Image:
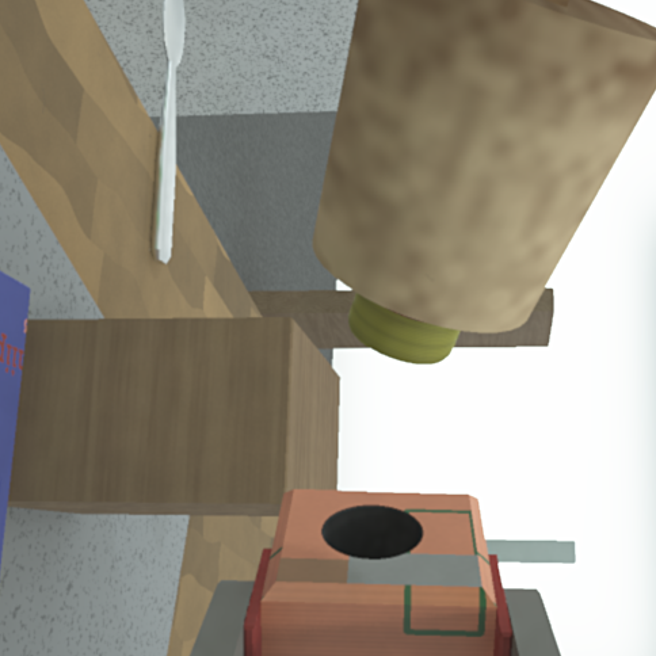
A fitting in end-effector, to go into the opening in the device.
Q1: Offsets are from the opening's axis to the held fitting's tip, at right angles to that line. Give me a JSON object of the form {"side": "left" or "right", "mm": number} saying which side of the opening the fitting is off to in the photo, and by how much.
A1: {"side": "right", "mm": 2}
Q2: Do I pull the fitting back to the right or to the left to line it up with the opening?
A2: left
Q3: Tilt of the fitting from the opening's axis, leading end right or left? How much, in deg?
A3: 17° left
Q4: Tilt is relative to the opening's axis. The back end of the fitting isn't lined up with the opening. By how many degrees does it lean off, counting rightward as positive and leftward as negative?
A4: +17°
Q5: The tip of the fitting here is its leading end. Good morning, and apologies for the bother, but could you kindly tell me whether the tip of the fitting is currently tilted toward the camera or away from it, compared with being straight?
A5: Away
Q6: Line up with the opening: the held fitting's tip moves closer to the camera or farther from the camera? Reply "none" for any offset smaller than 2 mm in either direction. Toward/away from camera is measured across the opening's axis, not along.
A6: farther
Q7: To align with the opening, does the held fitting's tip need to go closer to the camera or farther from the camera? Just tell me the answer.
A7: farther
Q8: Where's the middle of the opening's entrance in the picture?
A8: x=372, y=530
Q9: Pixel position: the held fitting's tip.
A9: x=398, y=337
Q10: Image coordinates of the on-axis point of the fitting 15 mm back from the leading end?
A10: x=453, y=186
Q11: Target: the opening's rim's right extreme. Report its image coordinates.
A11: x=421, y=532
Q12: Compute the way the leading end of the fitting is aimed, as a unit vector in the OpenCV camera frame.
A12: [-0.31, 0.87, 0.38]
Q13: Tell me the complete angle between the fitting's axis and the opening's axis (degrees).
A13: 18
